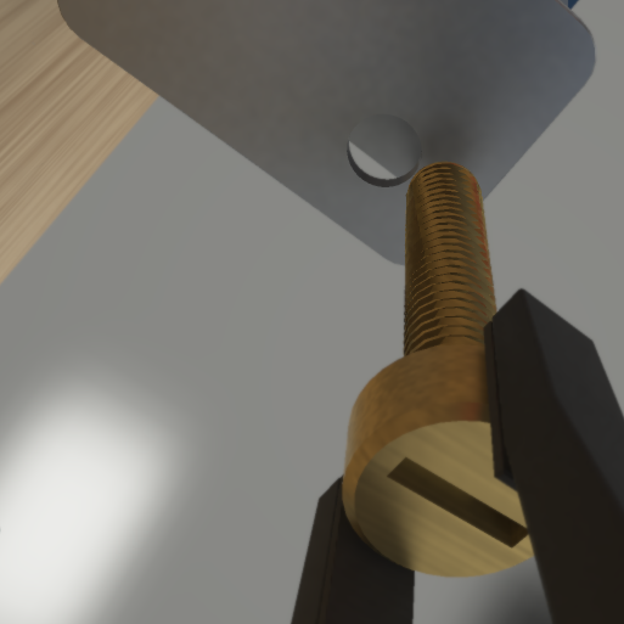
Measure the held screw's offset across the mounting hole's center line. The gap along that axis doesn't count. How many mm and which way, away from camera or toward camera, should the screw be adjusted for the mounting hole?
2.7 mm toward the camera.
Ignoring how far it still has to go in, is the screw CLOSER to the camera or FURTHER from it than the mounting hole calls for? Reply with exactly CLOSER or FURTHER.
FURTHER
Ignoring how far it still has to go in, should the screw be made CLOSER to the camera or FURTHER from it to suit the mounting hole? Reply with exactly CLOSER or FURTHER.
CLOSER
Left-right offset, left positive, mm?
-13.6 mm
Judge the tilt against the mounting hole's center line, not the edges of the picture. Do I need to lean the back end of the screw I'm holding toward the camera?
Yes.
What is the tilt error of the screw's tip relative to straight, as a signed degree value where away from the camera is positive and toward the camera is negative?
-3°
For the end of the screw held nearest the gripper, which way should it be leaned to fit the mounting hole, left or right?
left
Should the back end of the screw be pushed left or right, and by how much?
Left, 2°
